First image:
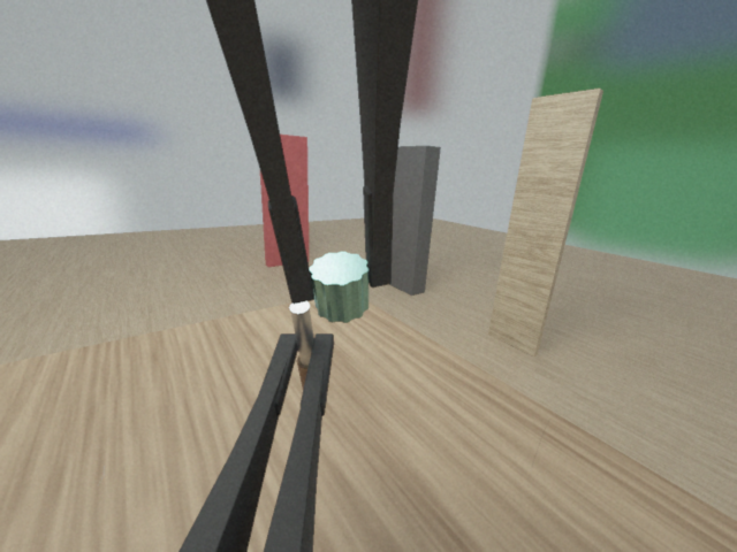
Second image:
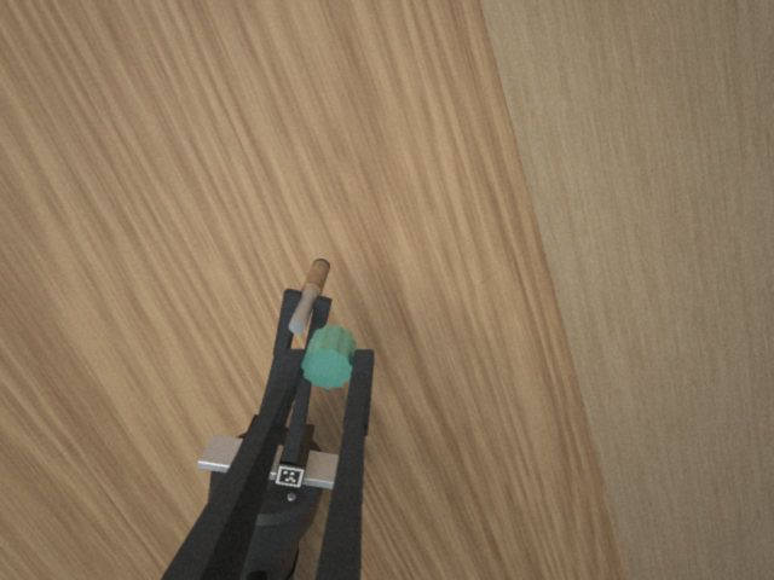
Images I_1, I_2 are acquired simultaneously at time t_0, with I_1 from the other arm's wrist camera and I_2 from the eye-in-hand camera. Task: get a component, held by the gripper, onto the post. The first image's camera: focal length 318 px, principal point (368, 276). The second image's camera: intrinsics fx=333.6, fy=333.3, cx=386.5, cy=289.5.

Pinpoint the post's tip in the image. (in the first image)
(299, 306)

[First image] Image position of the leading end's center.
(342, 304)

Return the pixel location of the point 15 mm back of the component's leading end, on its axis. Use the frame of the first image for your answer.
(339, 275)

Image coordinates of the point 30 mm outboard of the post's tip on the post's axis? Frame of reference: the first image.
(289, 246)

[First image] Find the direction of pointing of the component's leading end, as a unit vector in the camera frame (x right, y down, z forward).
[0.02, 0.81, 0.58]

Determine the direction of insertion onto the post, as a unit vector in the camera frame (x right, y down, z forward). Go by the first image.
[0.00, 0.80, 0.60]

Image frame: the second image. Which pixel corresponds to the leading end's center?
(333, 344)

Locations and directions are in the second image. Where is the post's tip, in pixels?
(297, 327)

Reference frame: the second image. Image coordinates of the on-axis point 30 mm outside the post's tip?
(280, 369)

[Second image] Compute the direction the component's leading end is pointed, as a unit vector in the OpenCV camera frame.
[0.01, -0.45, 0.89]

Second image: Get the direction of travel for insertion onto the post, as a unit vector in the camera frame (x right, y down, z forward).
[-0.01, -0.47, 0.88]

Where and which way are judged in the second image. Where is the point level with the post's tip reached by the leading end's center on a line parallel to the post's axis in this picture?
(334, 339)

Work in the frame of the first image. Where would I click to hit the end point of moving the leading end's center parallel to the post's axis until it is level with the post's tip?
(343, 310)

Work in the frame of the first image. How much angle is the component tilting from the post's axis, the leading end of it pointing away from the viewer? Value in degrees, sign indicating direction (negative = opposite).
-1

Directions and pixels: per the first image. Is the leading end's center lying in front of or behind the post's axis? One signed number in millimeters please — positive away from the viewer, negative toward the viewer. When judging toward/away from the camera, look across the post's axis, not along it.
-6.3

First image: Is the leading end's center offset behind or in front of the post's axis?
in front

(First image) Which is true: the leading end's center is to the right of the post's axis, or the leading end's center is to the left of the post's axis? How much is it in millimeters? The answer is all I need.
right, 18.0 mm

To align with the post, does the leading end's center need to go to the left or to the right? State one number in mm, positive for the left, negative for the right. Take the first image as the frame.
18.0

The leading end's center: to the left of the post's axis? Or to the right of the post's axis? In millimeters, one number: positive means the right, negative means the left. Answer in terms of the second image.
19.0

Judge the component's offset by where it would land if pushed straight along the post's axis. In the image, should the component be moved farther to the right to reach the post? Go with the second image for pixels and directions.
No
